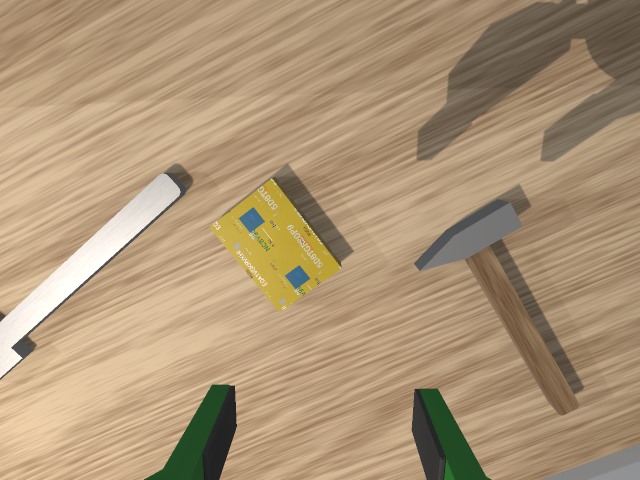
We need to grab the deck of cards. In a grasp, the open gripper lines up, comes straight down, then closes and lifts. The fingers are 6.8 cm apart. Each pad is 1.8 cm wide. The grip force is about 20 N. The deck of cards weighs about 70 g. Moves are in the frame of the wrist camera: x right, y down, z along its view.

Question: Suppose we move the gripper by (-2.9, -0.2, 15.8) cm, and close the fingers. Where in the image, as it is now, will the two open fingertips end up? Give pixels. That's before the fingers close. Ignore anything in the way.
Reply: (243, 316) and (328, 318)

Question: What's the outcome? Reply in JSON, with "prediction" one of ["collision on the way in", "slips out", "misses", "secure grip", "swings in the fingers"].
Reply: {"prediction": "slips out"}

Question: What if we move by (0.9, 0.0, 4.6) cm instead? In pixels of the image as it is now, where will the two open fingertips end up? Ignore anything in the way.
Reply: (273, 366) and (407, 368)

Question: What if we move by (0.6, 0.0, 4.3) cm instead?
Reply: (266, 368) and (403, 371)

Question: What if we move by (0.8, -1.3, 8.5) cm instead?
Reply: (279, 324) and (391, 325)

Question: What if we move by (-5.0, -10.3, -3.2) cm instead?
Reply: (48, 112) and (272, 114)

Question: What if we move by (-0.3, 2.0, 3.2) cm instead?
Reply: (244, 420) and (389, 423)

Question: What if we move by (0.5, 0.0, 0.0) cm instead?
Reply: (249, 406) and (426, 409)
